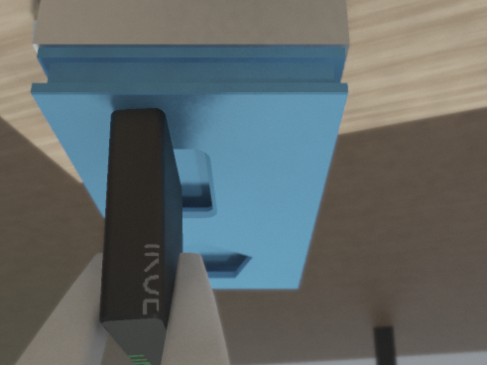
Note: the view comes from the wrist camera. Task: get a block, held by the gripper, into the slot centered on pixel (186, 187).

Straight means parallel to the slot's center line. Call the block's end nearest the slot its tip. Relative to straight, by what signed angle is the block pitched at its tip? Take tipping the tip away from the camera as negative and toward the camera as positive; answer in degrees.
-5°
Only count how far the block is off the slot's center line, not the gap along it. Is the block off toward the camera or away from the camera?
toward the camera
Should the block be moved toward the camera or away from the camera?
away from the camera
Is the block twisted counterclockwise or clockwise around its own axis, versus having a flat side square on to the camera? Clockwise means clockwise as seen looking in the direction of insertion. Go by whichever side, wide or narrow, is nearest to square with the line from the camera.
counterclockwise
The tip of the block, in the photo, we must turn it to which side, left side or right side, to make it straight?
right
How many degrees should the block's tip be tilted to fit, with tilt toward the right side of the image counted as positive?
3°
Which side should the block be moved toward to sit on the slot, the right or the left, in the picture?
right
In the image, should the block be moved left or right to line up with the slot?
Right
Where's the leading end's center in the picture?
(150, 155)
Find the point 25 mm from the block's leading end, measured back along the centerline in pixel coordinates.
(149, 217)
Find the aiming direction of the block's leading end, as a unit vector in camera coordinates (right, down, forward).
[-0.07, -0.91, 0.40]
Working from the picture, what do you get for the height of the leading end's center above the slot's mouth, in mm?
3
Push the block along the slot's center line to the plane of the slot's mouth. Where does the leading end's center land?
(150, 147)
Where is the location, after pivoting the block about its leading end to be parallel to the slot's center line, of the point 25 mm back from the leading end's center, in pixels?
(145, 220)
